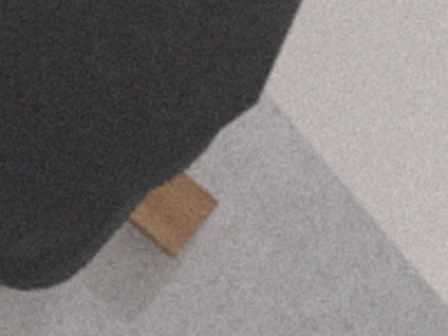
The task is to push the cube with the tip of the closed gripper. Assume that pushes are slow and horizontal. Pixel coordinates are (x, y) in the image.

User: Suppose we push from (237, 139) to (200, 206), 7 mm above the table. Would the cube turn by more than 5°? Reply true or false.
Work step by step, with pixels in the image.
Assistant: In the image, it goes mostly down.
The center of mass is at (169, 209).
The push's line passes right of the center of mass.
Pushing down, right of the center of mass, turns it clockwise.
Answer: true
